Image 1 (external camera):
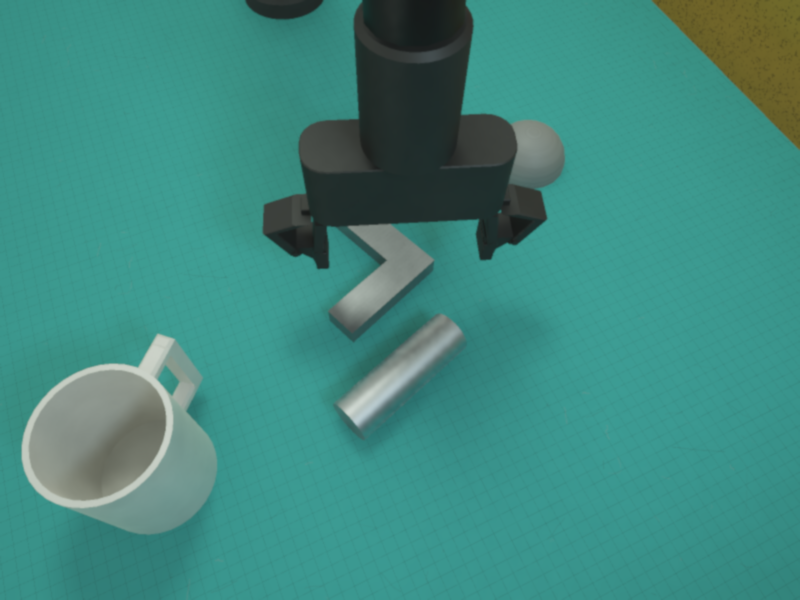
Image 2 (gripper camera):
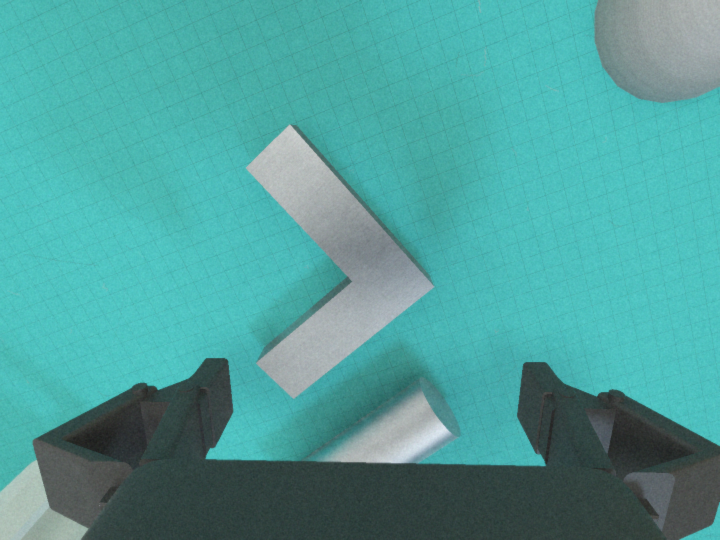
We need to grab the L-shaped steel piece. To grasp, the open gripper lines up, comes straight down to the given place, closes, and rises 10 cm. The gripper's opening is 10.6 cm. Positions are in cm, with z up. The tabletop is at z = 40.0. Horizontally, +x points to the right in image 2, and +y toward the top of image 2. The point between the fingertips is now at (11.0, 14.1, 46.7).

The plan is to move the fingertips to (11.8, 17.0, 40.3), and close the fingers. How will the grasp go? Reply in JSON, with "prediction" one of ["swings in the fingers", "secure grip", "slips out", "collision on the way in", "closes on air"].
{"prediction": "secure grip"}
